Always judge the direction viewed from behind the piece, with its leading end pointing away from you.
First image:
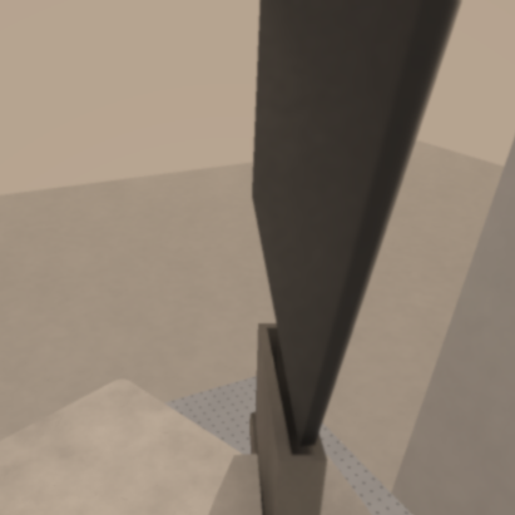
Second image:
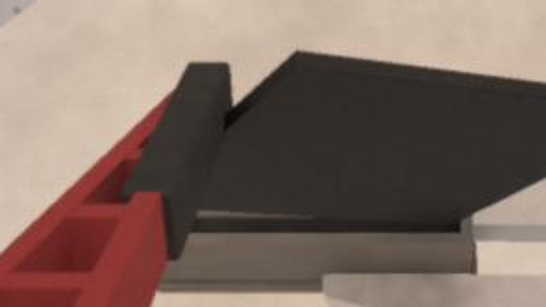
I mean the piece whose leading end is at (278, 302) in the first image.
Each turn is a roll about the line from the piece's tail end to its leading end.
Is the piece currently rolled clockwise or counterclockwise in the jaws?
counterclockwise
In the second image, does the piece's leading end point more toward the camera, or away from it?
away
